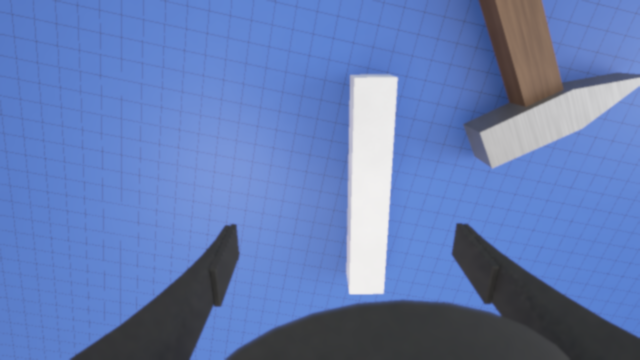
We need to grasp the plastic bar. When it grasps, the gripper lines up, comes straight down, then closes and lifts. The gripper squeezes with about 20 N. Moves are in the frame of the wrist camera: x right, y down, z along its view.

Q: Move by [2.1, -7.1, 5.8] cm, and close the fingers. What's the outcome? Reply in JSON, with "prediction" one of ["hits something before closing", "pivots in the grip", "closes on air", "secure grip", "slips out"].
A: {"prediction": "secure grip"}

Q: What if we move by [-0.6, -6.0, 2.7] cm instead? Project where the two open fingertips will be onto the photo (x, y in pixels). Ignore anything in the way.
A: [238, 104] and [419, 104]

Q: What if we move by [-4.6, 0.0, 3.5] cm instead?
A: [164, 227] and [337, 226]
